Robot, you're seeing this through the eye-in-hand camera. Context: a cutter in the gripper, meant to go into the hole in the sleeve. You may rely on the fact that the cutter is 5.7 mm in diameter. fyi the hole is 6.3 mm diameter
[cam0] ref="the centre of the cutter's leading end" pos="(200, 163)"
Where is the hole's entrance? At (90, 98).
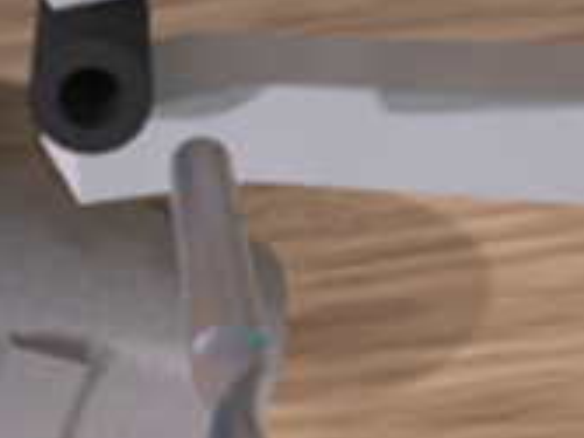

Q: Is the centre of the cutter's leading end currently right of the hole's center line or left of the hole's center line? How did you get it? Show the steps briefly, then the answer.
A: Leading end at (200, 163), hole at (90, 98)
Gap along the axis ≈ 5.7 mm
Pushed straight in, it lands at (197, 135)
Its miss has a component of 105.5 px right
Scale that way ≈ 10.82 px/mm
Offset = 105.5 / 10.82 = 9.8 mm
Answer: Right

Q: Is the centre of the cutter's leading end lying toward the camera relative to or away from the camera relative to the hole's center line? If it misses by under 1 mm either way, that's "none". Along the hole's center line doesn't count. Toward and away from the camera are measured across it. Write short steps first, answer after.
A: Leading end at (200, 163), hole at (90, 98)
Gap along the axis ≈ 5.7 mm
Pushed straight in, it lands at (197, 135)
Its miss has a component of 41.6 px away from the camera
Scale that way ≈ 9.97 px/mm
Offset = 41.6 / 9.97 = 4.2 mm
Answer: Away

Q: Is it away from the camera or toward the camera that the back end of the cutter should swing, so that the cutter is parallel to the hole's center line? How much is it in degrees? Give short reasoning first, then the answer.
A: If it were straight, the cutter would be seen about 27° from end-on
It's seen about 23° from end-on
Its back end leans 27 - 23 = 4° toward the camera, so its leading end points away from the camera
Answer: Away, 4 degrees
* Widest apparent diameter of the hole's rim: 68 px
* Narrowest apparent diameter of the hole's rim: 63 px
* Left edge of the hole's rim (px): (56, 99)
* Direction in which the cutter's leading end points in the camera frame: [0.00, -0.53, 0.85]
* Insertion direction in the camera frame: [0.01, -0.59, 0.81]
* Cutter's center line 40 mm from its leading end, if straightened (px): (226, 433)
